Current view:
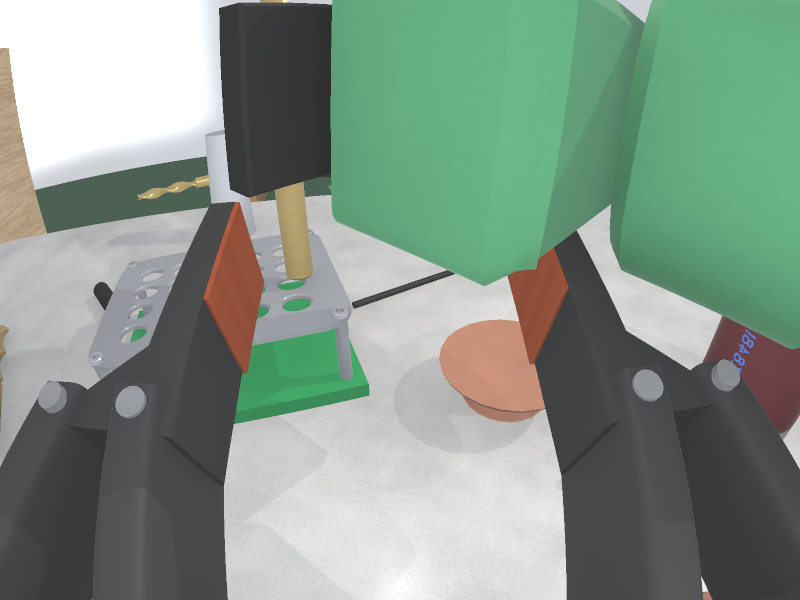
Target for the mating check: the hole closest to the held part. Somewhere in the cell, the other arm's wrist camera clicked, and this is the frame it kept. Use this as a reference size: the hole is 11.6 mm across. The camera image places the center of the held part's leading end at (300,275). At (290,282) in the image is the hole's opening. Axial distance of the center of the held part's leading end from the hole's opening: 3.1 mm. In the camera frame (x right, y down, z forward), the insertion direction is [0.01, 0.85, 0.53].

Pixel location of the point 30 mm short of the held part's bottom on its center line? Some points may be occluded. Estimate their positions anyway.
(291,204)
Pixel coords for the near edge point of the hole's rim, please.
(291,288)
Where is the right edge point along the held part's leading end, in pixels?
(311,274)
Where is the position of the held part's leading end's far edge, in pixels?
(299,271)
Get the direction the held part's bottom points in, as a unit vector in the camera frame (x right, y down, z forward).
[0.04, 0.89, 0.45]
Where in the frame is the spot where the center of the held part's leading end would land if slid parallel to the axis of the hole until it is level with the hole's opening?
(301,282)
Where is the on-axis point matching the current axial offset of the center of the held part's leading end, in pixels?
(290,275)
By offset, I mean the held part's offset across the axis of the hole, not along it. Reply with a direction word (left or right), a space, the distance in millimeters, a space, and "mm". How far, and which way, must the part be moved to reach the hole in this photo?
left 4 mm
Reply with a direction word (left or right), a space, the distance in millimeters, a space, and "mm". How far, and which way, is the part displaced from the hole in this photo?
right 4 mm
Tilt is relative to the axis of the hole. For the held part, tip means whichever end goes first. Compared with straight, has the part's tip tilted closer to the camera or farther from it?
Closer to the camera.
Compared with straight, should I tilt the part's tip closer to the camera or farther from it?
Farther from the camera.
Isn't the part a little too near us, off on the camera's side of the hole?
Yes
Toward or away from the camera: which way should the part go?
Away from the camera
